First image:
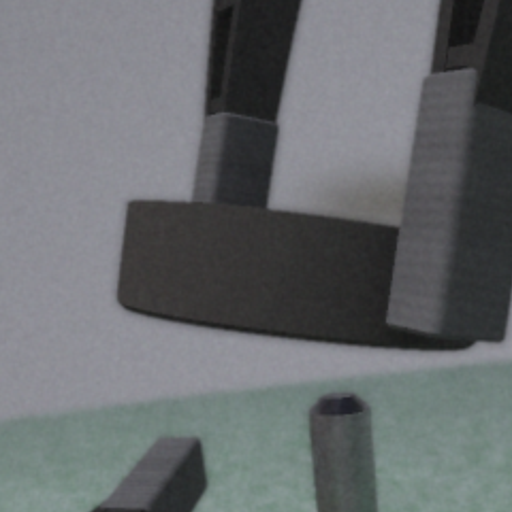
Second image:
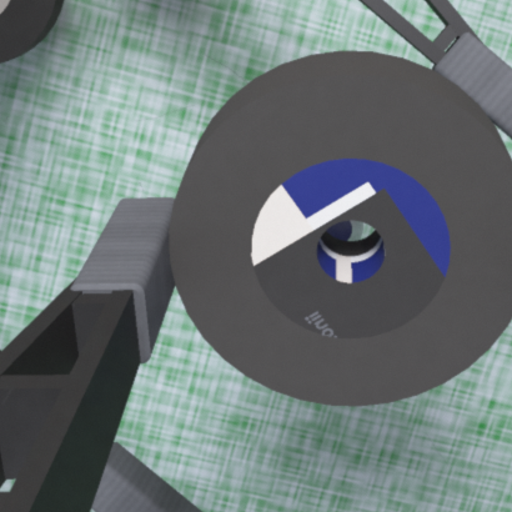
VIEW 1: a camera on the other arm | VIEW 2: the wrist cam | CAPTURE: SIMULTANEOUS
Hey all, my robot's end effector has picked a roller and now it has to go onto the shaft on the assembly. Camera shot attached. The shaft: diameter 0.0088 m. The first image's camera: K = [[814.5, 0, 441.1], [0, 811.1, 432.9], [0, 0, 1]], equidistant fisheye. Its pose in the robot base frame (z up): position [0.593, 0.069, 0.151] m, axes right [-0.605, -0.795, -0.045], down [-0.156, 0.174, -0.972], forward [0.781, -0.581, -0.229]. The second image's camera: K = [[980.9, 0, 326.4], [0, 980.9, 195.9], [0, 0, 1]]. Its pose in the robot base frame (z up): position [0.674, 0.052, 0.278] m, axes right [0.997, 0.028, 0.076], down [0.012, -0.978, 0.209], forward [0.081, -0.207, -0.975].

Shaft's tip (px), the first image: [338, 395]
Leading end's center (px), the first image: [296, 322]
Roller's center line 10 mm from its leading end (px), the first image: [306, 247]
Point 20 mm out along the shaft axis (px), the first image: [329, 247]
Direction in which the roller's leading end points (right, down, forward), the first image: [-0.15, 0.97, 0.19]
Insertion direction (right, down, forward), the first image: [0.05, 0.97, 0.23]
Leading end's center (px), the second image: [350, 212]
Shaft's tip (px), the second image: [336, 229]
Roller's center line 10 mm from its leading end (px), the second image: [350, 241]
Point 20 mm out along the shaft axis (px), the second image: [349, 265]
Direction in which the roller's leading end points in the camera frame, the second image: [0.02, -0.37, 0.93]
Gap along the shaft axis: 10 mm
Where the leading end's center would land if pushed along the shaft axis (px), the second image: [343, 197]
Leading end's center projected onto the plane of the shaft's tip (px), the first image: [302, 400]
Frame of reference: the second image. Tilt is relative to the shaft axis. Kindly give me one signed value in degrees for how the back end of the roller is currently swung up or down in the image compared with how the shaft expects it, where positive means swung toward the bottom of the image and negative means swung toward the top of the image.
+10°
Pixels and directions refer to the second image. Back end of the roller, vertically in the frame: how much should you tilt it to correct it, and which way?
10°, up
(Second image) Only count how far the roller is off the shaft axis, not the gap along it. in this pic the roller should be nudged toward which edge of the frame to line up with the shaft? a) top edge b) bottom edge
b
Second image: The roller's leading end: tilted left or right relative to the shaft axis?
Right
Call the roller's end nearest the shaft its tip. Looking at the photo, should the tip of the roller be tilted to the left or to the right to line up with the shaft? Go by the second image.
To the left.
